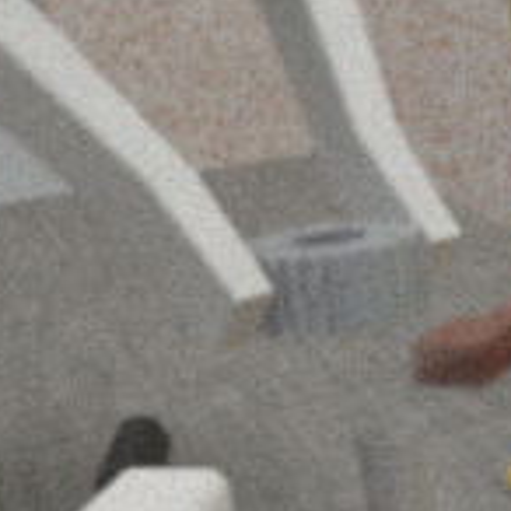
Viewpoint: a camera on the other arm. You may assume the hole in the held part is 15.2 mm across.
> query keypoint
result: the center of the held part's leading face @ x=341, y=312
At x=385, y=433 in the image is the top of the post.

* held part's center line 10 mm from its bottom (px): x=332, y=262
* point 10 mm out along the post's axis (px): x=376, y=388

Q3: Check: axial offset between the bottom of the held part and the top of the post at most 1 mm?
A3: no
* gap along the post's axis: 28 mm
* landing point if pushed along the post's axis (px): x=367, y=441
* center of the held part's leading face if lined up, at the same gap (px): x=360, y=305
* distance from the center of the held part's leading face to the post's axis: 5 mm
